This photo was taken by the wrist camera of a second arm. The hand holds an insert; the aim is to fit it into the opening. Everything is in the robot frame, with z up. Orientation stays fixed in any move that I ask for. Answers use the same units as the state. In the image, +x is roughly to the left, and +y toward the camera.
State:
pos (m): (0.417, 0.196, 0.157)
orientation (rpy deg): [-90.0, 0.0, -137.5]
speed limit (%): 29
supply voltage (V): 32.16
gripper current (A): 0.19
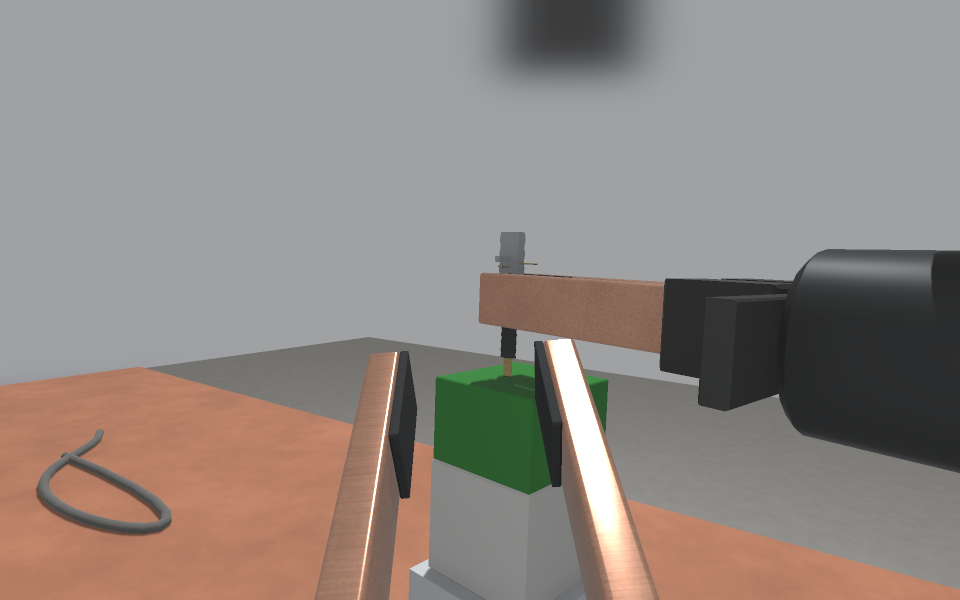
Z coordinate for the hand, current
0.157
